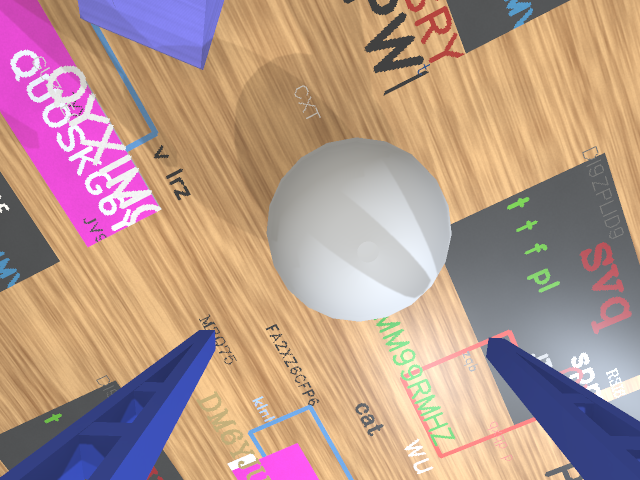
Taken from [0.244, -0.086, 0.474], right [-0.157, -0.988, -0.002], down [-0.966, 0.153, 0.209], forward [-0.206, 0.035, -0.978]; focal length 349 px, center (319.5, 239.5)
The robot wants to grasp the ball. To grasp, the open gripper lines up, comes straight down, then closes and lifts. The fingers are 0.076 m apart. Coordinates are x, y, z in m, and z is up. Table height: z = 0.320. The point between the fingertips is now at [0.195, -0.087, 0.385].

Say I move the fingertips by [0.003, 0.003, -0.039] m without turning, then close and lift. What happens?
A finger catches its edge, and pushes it aside.

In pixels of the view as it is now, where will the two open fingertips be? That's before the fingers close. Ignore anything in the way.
[235, 285] and [431, 290]

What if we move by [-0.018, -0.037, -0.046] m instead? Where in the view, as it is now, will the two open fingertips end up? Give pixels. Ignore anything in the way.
[345, 311] and [528, 316]

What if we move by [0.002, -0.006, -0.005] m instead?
[238, 321] and [498, 328]

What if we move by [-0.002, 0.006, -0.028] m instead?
[222, 307] and [433, 313]
